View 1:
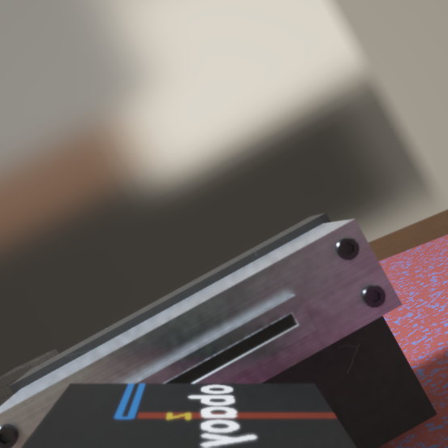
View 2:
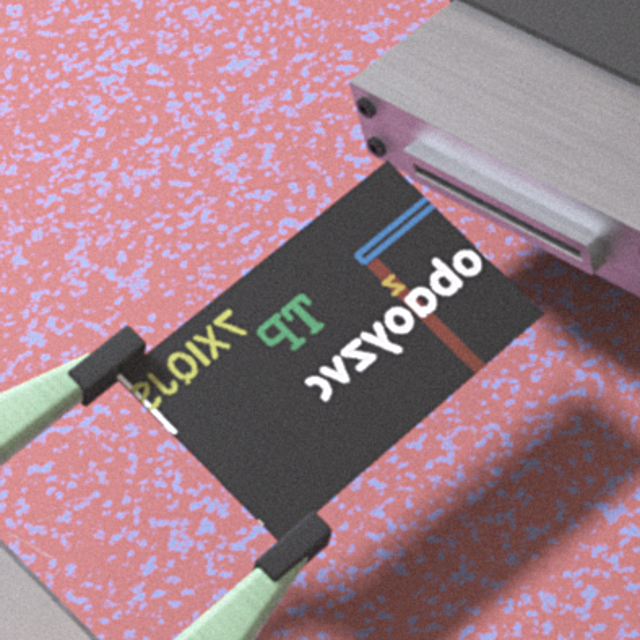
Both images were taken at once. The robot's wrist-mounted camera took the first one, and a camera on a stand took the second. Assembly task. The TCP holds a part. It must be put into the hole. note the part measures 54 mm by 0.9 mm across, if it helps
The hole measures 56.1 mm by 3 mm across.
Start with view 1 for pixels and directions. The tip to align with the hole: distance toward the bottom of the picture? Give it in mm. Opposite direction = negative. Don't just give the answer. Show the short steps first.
Tip at (192, 385), hole at (192, 375)
Gap along the axis ≈ 10.8 mm
Pushed straight in, it lands at (192, 374)
Its miss has a component of 1.0 px toward the top of the picture
Scale that way ≈ 4.24 px/mm
Offset = 1.0 / 4.24 = 0.2 mm
Answer: +0.2
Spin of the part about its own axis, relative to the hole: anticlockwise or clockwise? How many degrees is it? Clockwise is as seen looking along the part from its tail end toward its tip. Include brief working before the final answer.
Across its tip, its midline runs from (76, 385) to (308, 385)
Matched to the hole, that would run from (90, 440) to (294, 329)
So it's rolled about 29° clockwise
Answer: 29 degrees clockwise
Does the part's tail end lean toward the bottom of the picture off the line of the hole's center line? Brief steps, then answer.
Tip at (192, 385)
30 mm back along its center line: (189, 433)
If it were straight, that would be at (192, 424)
The difference has a component of 8.8 px toward the bottom of the picture
At about 5.86 px/mm, that's 8.8 / 5.86 = 1.5 mm
Its tail end leans asin(1.5 / 30) = 3° that way, so its tip points toward the top of the picture
Answer: yes
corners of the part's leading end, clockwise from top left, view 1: (76, 383), (308, 383), (308, 387), (76, 387)
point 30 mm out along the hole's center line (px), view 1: (191, 409)
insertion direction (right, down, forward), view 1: [-0.01, 0.05, 1.00]
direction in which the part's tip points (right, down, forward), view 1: [0.00, 0.00, 1.00]
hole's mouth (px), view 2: (495, 211)
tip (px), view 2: (465, 236)
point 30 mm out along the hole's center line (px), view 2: (409, 283)
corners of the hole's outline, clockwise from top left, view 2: (413, 164), (579, 251), (581, 260), (415, 173)
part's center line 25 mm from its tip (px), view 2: (391, 299)
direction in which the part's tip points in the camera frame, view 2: [0.64, -0.60, 0.48]
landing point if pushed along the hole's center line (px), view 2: (496, 211)
